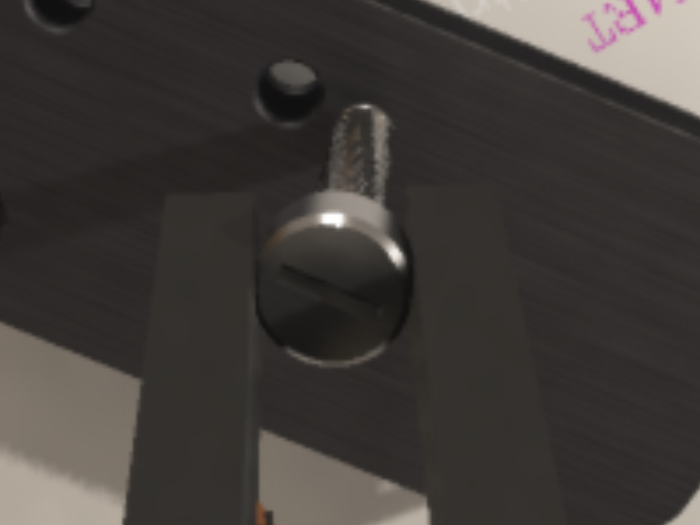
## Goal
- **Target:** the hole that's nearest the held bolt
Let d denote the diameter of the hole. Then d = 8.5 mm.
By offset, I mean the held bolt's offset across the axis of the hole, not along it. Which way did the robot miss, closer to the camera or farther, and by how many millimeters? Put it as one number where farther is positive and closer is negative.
+3.2 mm
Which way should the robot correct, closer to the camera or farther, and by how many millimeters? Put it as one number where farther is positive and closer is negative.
-3.2 mm
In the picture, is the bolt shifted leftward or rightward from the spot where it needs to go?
It's shifted rightward.
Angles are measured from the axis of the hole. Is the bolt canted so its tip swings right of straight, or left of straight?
Right
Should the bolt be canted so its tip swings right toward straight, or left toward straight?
Left
